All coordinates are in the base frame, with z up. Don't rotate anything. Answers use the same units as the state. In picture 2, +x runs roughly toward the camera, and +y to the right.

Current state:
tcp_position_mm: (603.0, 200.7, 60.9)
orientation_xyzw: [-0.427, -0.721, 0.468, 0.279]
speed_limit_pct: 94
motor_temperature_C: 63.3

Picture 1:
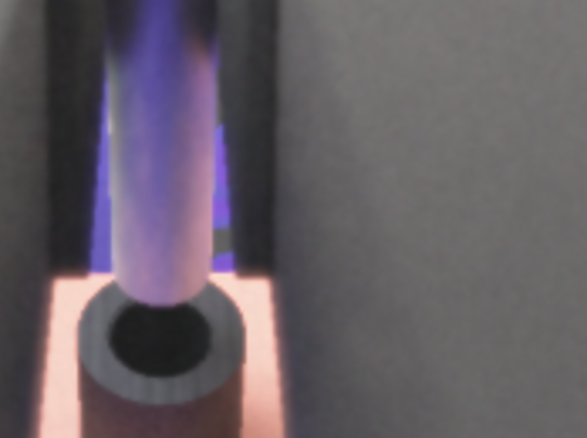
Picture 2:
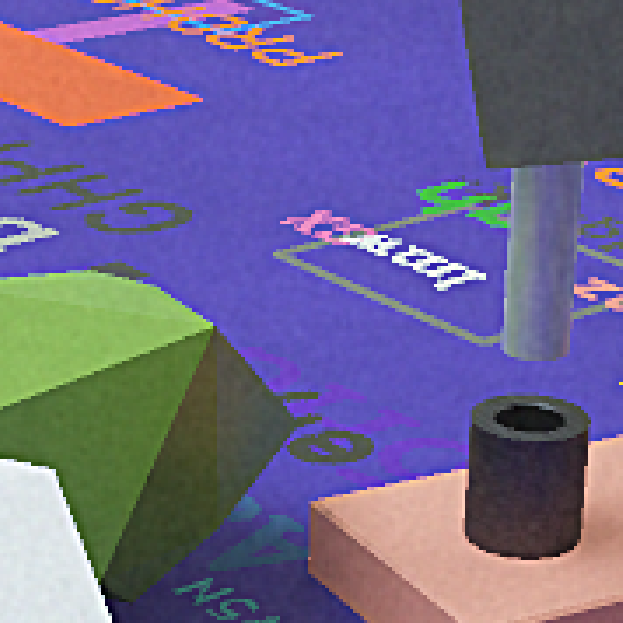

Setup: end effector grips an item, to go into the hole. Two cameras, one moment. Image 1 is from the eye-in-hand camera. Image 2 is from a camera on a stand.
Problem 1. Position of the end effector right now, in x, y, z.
(603.0, 200.7, 60.9)
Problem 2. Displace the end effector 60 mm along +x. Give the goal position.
(663.0, 200.7, 60.9)
